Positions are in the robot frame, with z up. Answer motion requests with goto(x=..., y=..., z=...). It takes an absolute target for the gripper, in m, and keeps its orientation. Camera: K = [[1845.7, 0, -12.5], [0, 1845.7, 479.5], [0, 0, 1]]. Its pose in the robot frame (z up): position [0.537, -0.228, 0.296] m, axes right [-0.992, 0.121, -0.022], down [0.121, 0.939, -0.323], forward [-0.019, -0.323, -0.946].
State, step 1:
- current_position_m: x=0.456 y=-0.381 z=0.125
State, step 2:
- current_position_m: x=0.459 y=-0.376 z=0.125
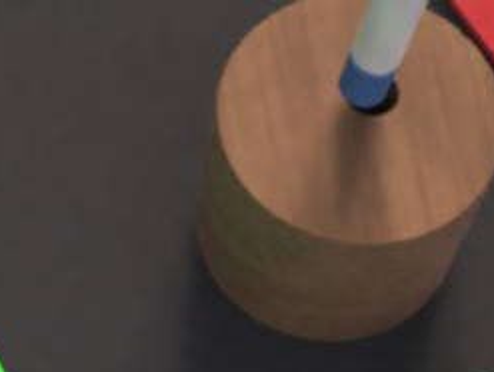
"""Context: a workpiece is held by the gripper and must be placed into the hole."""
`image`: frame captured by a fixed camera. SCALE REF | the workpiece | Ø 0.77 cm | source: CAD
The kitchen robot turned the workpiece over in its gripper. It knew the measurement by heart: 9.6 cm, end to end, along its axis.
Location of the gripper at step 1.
x=0.456 y=-0.381 z=0.125
